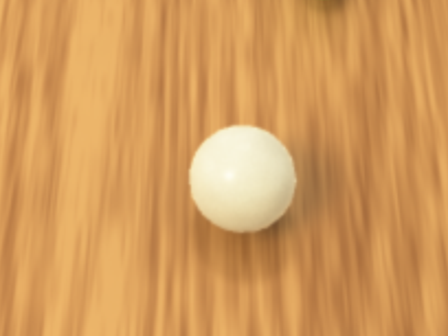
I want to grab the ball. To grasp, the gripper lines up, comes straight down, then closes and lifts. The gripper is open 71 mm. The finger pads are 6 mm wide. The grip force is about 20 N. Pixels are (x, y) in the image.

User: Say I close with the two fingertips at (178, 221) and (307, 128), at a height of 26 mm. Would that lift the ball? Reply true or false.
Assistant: true
